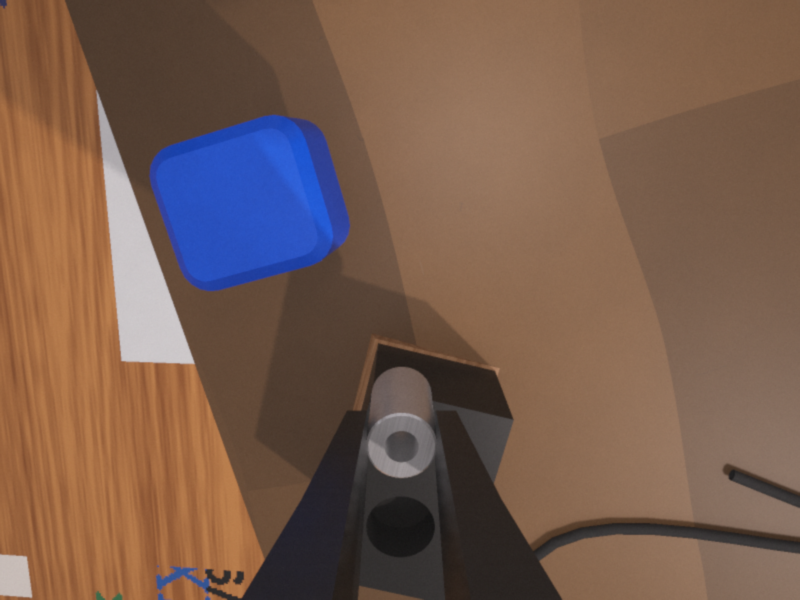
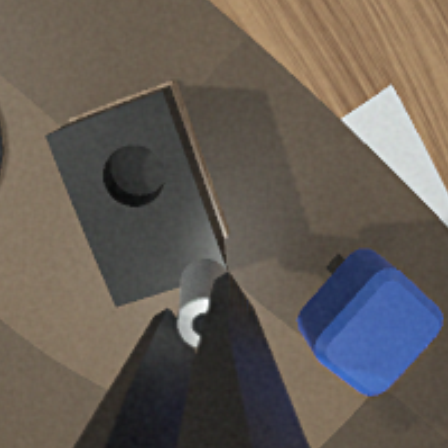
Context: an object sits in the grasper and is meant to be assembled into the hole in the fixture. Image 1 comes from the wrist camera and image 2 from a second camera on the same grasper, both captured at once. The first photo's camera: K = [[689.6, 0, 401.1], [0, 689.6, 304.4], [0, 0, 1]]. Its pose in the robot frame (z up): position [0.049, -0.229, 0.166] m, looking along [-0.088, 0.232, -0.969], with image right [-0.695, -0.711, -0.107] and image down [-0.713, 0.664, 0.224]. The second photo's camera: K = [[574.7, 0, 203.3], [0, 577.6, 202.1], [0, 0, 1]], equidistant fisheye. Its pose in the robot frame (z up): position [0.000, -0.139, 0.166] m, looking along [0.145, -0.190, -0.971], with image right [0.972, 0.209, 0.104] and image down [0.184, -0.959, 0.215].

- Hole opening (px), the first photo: (400, 527)
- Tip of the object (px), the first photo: (401, 395)
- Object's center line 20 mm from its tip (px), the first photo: (401, 438)
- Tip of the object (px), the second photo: (205, 282)
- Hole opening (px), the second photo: (133, 176)
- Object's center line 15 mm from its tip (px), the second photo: (205, 307)
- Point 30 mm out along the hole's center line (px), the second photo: (114, 209)
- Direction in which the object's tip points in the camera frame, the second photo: [0.00, -0.25, 0.97]
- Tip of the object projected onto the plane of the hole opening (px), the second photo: (205, 280)
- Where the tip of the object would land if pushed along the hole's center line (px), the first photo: (401, 392)

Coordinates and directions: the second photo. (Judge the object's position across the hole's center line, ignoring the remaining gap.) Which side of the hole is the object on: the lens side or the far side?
the far side

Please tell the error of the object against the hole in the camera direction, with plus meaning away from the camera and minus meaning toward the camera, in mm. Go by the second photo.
+22 mm
